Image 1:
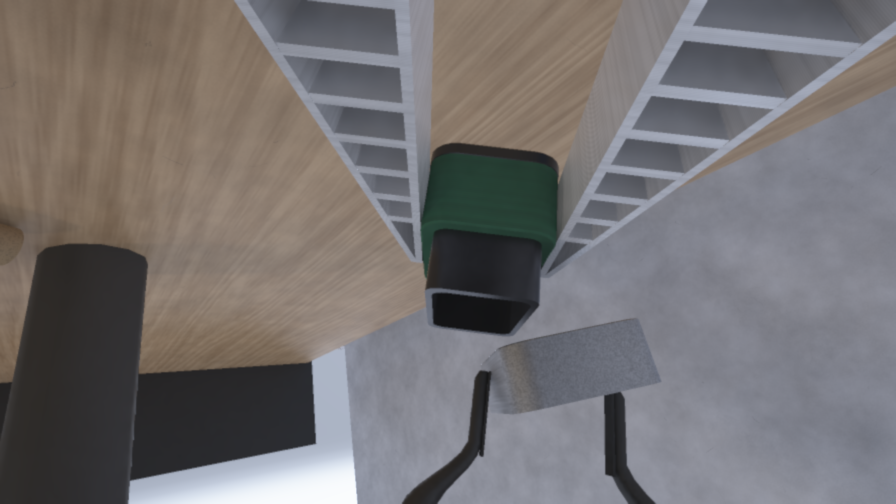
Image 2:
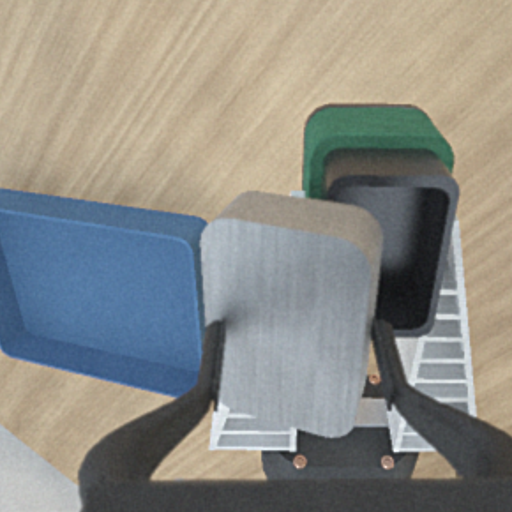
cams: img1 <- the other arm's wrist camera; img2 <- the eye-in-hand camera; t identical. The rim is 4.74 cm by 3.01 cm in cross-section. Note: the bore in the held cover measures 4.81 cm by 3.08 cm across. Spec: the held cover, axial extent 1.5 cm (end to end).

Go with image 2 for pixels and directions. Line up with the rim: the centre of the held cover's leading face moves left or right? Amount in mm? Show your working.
Leading end at (300, 298), rim at (384, 263)
Gap along the axis ≈ 7.2 mm
Pushed straight on, it lands at (299, 280)
Its miss has a component of 86.8 px left
Scale that way ≈ 4.06 px/mm
Offset = 86.8 / 4.06 = 21.4 mm
Answer: 21.4 mm right
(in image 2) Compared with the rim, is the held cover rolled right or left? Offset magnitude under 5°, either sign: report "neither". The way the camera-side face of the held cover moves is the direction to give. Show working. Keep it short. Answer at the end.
Across its leading end, its midline runs from (231, 283) to (374, 313)
Matched to the rim, that would run from (231, 283) to (374, 313)
So it's rolled about 0°
Answer: neither
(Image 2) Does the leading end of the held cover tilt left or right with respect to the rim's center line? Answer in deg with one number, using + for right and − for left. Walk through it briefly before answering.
Leading end at (300, 298)
10 mm back along its center line: (287, 323)
If it were straight, that would be at (301, 325)
The difference has a component of 13.7 px left
At about 4.5 px/mm, that's 13.7 / 4.5 = 3.0 mm
Its back end leans asin(3.0 / 10) = 17° that way, so its leading end points right
Answer: 17
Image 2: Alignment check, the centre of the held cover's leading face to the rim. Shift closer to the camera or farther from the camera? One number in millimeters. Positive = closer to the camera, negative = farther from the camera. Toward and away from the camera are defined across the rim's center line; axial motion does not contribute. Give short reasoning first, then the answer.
Image 2: leading end at (300, 298), rim at (384, 263)
Image 1: leading end at (547, 345), rim at (475, 316)
Let g be the gap along the axis, d the offset away from image 2's camera, and s the offset to the right in image 2
s ≈ -21.4 mm
In image 2 it looks 2.3 mm out along the axis: 0.58 g + 0.81 d + 0.11 s = 2.3
In image 1 it looks 6.0 mm out along the axis: 0.97 g - 0.24 d + 0.04 s = 6.0
Solving: g = 7.2 mm, d = 0.6 mm
Answer: 0.6
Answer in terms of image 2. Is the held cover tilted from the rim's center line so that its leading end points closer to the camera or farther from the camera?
farther
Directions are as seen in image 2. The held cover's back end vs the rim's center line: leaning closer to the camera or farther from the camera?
closer
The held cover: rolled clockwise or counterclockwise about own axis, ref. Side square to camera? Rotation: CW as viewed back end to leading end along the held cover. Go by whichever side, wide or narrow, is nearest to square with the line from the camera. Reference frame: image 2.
counterclockwise
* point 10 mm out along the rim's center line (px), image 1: (472, 349)
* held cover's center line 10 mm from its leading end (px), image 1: (557, 381)
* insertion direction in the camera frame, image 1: [0.12, -0.92, 0.38]
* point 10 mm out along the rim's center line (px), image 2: (392, 288)
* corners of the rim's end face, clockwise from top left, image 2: (328, 174), (463, 176), (431, 338), (318, 337)
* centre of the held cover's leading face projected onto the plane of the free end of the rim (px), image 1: (547, 321)
